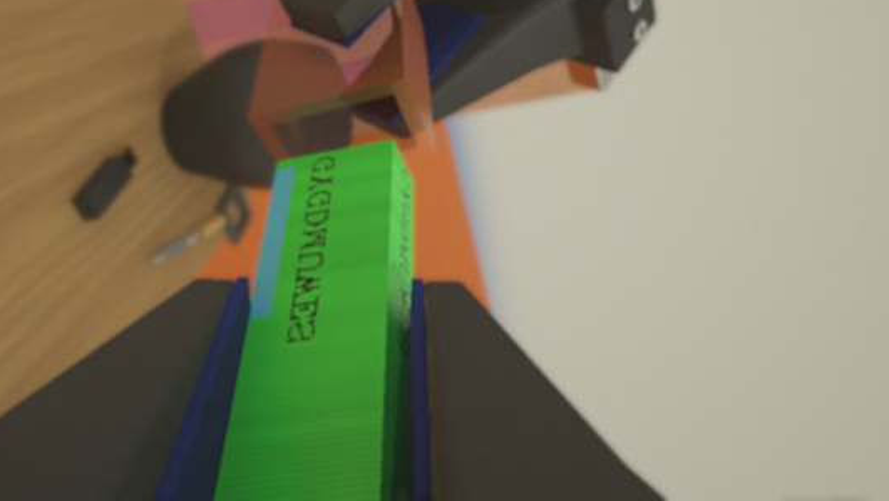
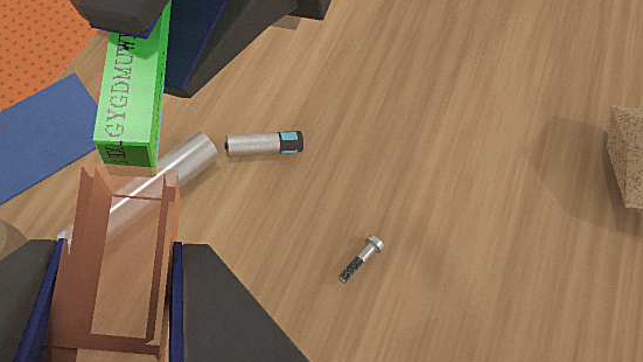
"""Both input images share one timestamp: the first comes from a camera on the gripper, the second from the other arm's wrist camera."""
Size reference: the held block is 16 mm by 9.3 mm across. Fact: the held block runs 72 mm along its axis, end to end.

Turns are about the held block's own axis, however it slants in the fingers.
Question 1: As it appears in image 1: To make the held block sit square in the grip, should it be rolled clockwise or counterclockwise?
clockwise

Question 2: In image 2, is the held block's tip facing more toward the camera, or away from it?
toward
